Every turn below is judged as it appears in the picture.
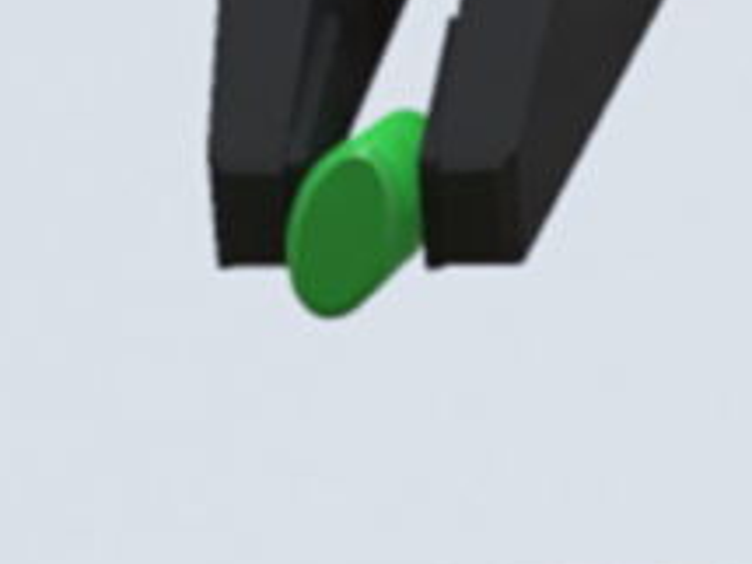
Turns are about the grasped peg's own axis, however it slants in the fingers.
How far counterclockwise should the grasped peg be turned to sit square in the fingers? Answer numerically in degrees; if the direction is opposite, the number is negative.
16.4
